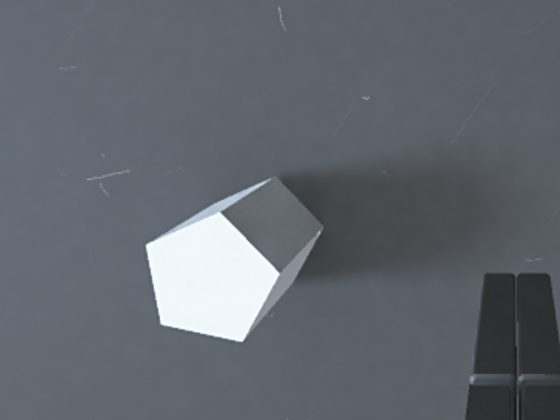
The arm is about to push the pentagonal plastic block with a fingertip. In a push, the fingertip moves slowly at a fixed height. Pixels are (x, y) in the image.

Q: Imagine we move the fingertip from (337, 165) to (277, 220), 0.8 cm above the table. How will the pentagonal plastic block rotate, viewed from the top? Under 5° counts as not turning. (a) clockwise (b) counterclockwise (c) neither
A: c
